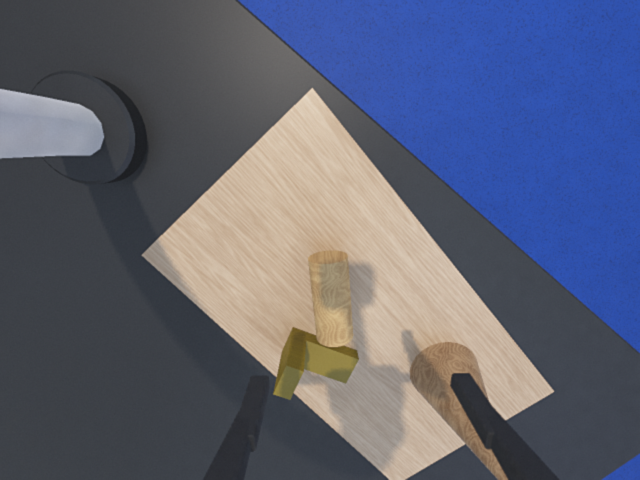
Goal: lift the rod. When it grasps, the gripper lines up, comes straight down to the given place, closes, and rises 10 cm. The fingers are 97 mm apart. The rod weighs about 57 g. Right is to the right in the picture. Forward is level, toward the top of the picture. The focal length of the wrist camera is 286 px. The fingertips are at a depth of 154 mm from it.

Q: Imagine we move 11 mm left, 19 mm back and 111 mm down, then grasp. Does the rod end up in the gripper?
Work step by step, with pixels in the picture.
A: Open fingertips: (279, 308) and (384, 306)
Their height above the table: 36 mm
Way in: clear.
The fingers overlap it by 2 mm from their tips.
They meet a corner or a slope.
That's too steep for friction to hold.
Answer: No
